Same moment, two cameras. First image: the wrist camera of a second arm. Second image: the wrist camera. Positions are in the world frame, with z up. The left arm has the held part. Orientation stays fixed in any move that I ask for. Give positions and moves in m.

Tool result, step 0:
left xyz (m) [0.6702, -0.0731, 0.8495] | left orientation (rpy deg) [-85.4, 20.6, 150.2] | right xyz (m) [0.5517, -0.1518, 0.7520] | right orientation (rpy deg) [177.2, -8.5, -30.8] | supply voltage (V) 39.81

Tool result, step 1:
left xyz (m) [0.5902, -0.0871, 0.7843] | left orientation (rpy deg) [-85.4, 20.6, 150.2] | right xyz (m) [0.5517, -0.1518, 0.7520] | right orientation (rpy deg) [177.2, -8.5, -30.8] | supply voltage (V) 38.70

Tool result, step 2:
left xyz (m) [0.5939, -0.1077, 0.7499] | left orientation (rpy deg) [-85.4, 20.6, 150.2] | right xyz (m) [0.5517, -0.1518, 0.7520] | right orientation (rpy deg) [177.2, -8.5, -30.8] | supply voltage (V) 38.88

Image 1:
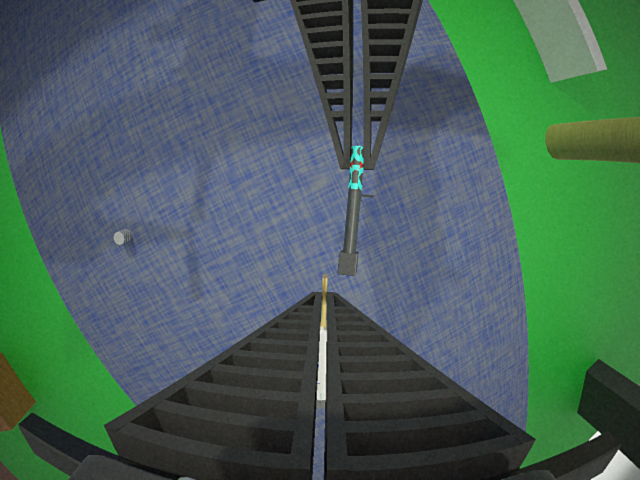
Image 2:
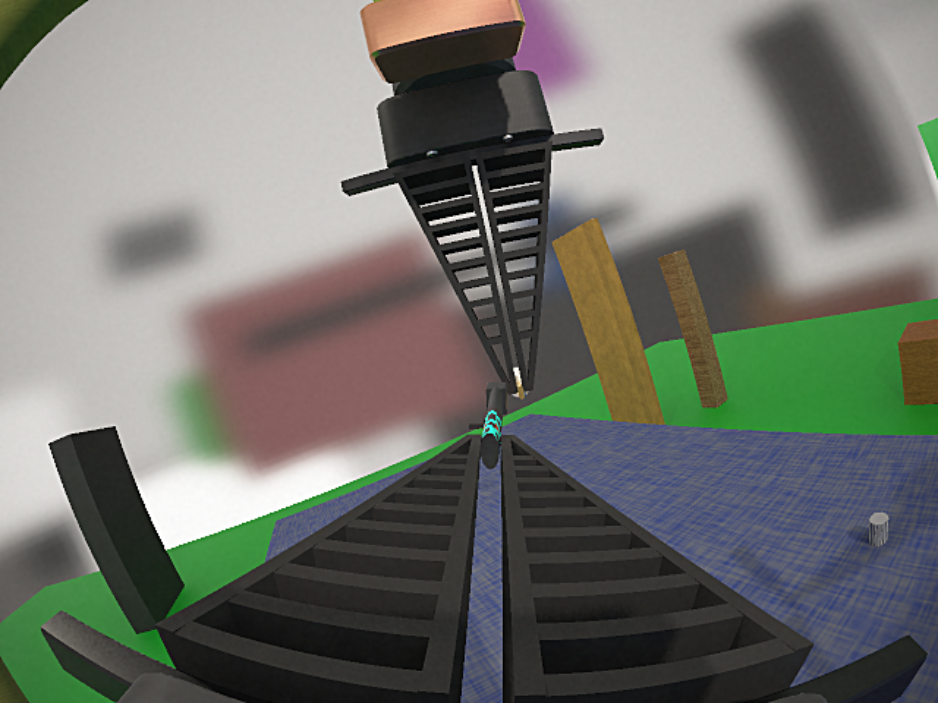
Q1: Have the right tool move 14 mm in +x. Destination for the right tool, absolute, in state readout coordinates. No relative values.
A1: [0.5657, -0.1518, 0.7520]
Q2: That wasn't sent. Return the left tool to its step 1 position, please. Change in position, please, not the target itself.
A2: [-0.0037, 0.0206, 0.0344]
